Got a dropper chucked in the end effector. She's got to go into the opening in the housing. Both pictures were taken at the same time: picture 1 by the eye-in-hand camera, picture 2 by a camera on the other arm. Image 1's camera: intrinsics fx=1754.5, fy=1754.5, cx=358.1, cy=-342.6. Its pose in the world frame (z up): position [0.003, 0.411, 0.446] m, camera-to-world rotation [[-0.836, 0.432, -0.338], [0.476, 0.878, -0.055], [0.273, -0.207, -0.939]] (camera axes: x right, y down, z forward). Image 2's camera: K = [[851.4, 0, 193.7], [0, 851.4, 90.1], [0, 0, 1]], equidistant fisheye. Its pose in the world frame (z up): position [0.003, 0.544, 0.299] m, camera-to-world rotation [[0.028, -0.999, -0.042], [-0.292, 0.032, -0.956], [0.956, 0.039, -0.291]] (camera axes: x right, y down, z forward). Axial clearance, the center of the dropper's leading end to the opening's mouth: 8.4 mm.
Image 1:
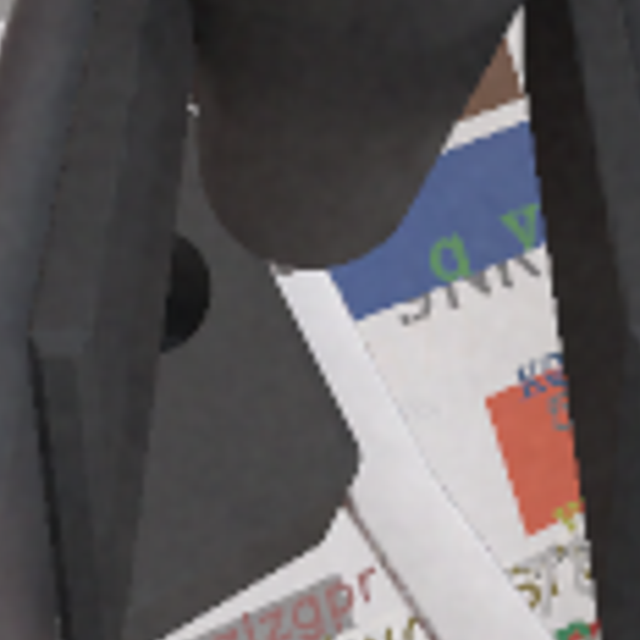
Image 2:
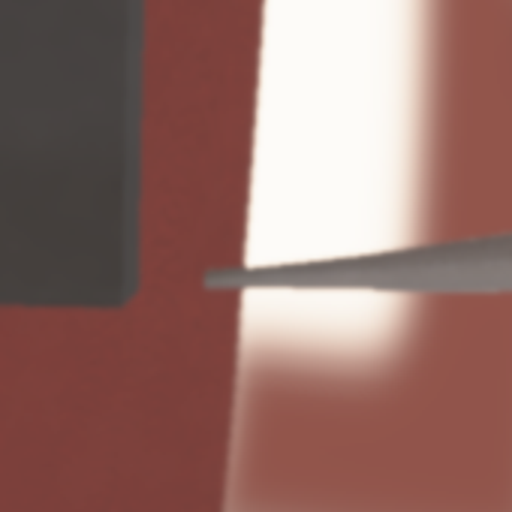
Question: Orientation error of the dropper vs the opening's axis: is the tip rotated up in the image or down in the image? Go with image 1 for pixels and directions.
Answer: Up
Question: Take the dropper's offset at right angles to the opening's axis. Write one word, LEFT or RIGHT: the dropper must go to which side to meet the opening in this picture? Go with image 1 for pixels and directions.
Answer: LEFT
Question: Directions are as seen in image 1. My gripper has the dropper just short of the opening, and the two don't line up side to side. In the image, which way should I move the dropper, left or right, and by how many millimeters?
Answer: Left, 13 mm
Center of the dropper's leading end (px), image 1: x=285, y=266
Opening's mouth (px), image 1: x=149, y=290
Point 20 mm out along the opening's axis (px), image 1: x=142, y=240
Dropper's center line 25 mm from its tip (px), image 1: x=294, y=224
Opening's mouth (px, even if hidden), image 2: x=133, y=173
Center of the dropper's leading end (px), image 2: x=205, y=278
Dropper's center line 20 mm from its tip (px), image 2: x=372, y=271
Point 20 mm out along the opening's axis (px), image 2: x=293, y=174
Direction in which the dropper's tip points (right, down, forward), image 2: [-1.00, 0.02, -0.02]
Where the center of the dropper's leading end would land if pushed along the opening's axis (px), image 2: x=133, y=278
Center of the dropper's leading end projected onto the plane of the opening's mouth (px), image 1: x=282, y=286
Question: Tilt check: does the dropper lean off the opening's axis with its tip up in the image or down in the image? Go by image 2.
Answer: Down
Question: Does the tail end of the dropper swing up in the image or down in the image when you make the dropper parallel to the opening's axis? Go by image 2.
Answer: Down
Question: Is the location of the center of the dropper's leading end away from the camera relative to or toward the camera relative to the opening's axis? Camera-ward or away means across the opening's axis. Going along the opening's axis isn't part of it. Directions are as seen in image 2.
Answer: Toward
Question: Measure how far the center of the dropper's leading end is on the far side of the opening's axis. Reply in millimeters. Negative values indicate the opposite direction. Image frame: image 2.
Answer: -4
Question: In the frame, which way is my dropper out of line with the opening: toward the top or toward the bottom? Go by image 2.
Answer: bottom
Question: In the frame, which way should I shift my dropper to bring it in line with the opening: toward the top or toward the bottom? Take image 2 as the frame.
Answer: top
